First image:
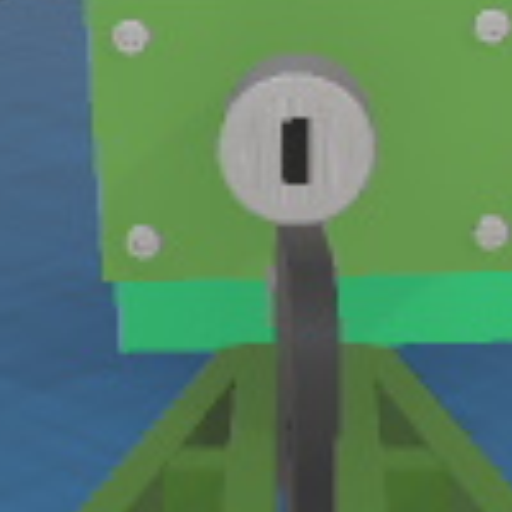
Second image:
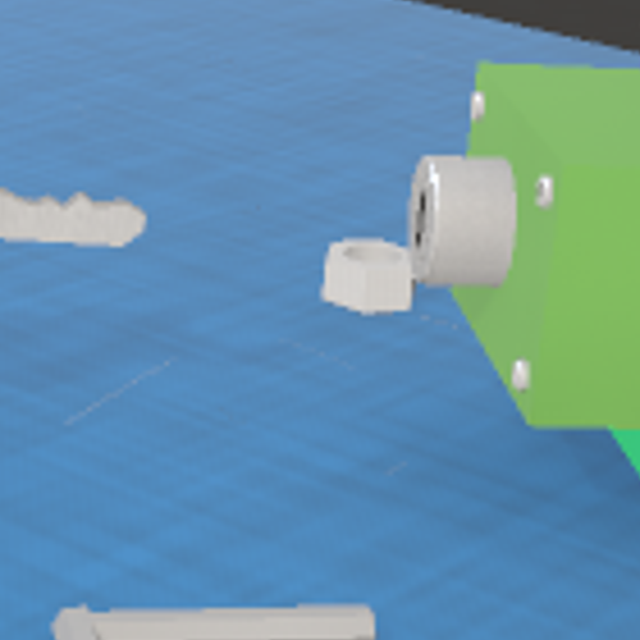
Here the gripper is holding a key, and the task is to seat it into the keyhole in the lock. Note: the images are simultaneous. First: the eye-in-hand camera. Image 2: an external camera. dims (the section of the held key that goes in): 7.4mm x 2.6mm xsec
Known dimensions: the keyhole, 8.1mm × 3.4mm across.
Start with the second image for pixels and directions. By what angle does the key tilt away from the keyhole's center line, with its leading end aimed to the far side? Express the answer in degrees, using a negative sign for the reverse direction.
5

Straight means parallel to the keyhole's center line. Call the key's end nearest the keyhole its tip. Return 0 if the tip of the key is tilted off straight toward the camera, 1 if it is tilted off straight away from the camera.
1

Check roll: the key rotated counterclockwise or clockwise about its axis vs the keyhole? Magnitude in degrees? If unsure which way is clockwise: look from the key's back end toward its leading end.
clockwise, 2°

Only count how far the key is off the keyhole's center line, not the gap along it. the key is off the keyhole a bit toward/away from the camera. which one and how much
away, 2 mm

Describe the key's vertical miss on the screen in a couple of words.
Too far down

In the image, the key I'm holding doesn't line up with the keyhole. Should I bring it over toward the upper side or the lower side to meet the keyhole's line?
upper

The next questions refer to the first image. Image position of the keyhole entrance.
x=295, y=151

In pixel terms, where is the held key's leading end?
x=280, y=278

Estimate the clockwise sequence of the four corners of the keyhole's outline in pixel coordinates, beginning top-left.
x=280, y=119, x=308, y=118, x=310, y=184, x=283, y=184

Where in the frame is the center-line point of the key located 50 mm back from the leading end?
x=316, y=453

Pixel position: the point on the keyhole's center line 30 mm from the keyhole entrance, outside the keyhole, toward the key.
x=294, y=226

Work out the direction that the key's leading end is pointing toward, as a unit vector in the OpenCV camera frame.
[-0.07, -0.28, 0.96]

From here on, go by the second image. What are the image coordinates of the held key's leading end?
x=143, y=220

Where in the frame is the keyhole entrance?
x=420, y=219

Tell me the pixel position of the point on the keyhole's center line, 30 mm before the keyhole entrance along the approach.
x=218, y=212

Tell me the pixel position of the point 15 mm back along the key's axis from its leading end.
x=41, y=213

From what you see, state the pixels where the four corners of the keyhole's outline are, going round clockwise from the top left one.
x=421, y=189, x=426, y=196, x=420, y=249, x=415, y=242

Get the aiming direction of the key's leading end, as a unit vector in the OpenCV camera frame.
[0.98, 0.05, 0.19]

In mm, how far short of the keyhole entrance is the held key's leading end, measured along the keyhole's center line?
41 mm

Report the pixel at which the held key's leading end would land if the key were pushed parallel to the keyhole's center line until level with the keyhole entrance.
x=417, y=230

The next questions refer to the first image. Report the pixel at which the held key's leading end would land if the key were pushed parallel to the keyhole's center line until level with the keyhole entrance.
x=284, y=169

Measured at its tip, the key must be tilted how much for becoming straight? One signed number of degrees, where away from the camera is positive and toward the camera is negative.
-3°
